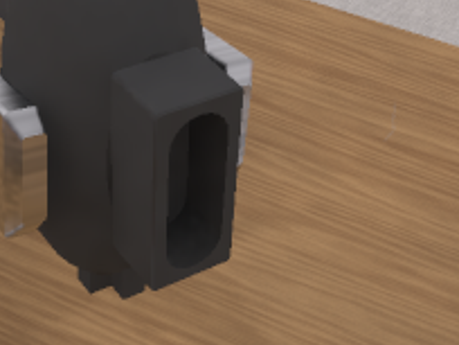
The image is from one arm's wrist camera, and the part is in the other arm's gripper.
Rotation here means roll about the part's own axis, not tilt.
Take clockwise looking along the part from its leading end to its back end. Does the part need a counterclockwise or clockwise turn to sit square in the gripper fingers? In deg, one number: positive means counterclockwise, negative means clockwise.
-6

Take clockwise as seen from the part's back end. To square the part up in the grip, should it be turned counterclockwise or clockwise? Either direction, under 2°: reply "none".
counterclockwise

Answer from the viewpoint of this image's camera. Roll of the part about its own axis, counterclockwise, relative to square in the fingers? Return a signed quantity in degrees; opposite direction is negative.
6

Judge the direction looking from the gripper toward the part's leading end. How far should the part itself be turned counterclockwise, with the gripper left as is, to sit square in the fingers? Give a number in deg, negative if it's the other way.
6

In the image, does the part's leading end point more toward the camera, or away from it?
toward
